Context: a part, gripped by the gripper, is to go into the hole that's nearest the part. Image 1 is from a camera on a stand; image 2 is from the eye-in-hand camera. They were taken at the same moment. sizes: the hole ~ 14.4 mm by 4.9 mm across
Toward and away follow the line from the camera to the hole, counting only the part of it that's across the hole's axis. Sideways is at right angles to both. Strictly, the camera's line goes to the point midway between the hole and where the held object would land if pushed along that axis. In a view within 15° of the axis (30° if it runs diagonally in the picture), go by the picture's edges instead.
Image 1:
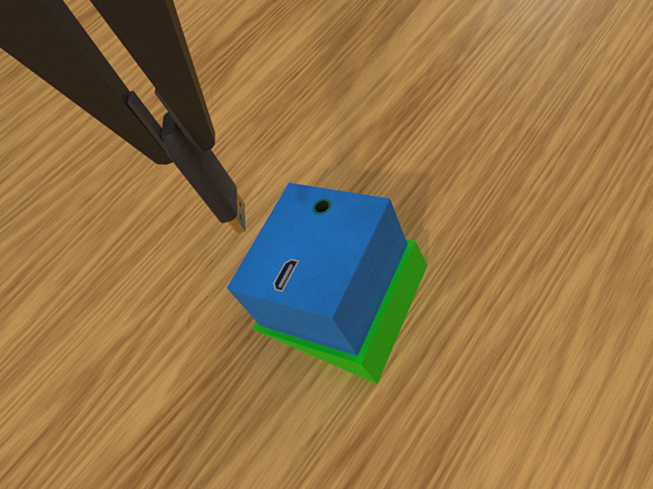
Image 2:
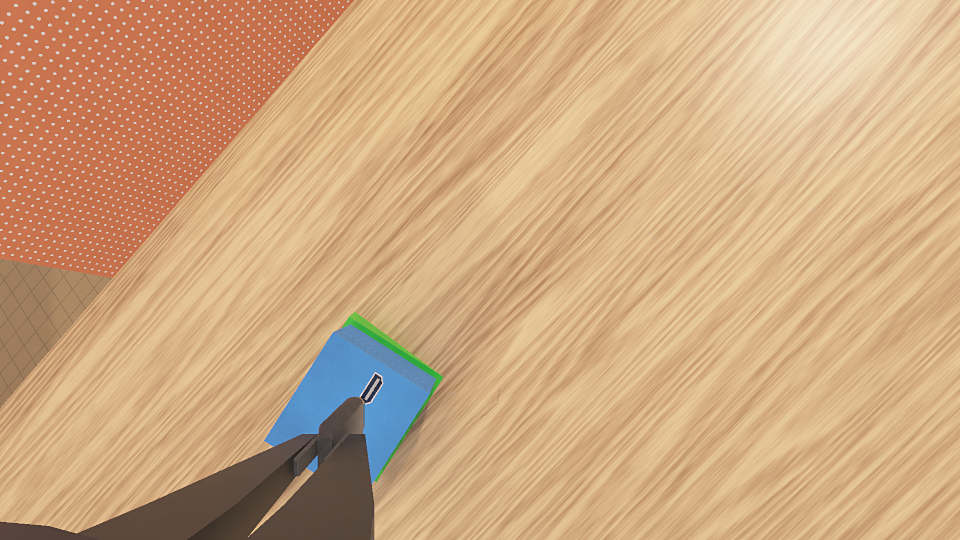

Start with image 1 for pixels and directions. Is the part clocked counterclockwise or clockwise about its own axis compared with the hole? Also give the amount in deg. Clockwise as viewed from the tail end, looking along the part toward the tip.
Counterclockwise, 33°
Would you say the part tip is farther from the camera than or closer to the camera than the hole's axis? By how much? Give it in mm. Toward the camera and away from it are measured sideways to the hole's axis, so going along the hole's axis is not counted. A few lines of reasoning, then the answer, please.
Image 1: tip at (239, 219), hole at (284, 274)
Image 2: tip at (359, 414), hole at (371, 389)
Let g be the gap along the axis, d the offset away from image 1's camera, and s the offset to the right in image 1
s ≈ -1.7 mm
In image 1 it looks 26.2 mm out along the axis: 0.65 g + 0.76 d = 26.2
In image 2 it looks 2.8 mm across the axis (right is positive): 0.92 d - 0.4 s = 2.8
Solving: g = 37.6 mm, d = 2.3 mm
Final answer: Farther, 2.3 mm
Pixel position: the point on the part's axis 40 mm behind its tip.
(184, 144)
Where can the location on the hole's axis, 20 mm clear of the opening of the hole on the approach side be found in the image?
(265, 247)
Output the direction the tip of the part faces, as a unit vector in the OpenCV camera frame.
[0.33, 0.56, 0.76]
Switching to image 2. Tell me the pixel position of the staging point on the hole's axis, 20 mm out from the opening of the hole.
(362, 400)
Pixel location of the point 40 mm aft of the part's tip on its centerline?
(332, 446)
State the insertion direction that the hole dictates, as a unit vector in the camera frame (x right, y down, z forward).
[0.01, -0.01, 1.00]
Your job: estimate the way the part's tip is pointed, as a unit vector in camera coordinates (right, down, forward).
[0.00, 0.00, 1.00]
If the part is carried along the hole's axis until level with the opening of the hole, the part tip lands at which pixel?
(377, 392)
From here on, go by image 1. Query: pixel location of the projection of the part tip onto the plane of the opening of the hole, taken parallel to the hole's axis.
(279, 273)
